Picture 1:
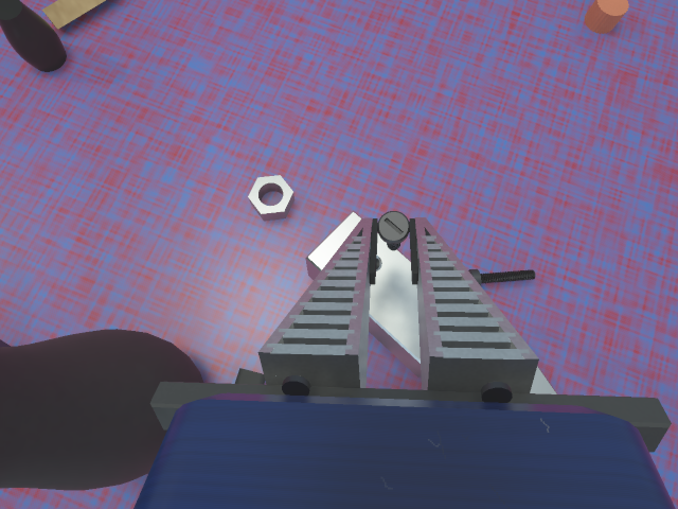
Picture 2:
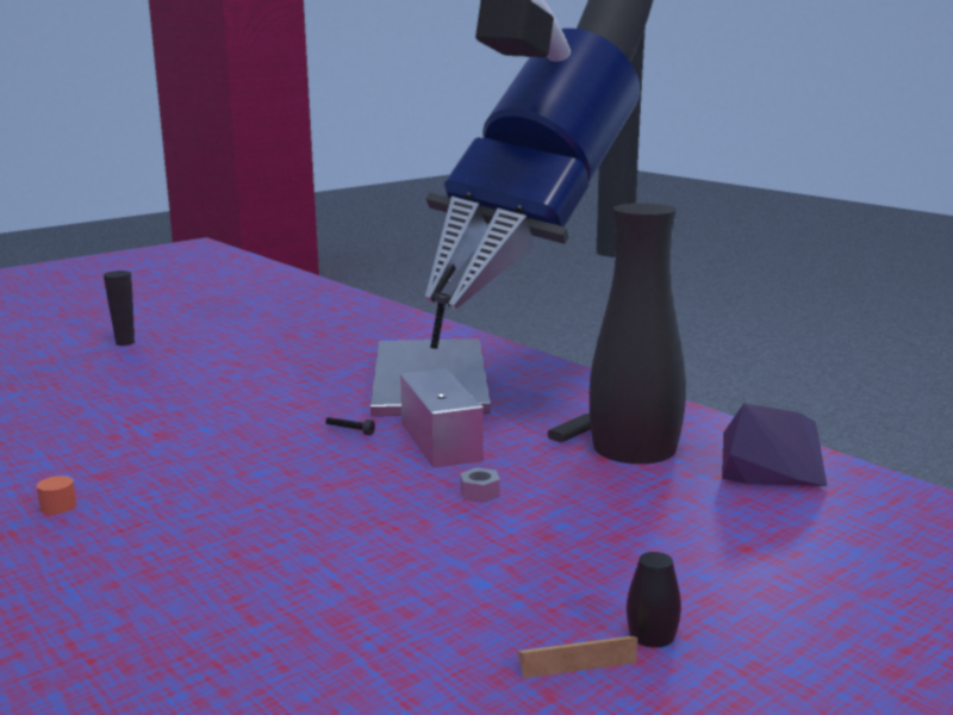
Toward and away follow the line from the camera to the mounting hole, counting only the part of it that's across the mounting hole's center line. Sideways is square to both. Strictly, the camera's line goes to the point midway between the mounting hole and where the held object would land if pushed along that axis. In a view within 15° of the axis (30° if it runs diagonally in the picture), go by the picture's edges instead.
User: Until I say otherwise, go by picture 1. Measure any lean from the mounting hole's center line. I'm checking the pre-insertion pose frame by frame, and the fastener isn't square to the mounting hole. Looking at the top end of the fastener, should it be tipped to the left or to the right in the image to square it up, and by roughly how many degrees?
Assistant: To the right, about 4°
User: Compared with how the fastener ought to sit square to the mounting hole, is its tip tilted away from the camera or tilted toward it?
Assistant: Away from the camera
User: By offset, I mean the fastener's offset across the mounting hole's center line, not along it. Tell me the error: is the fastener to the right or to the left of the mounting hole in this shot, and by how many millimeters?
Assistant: To the right, 4.3 millimeters
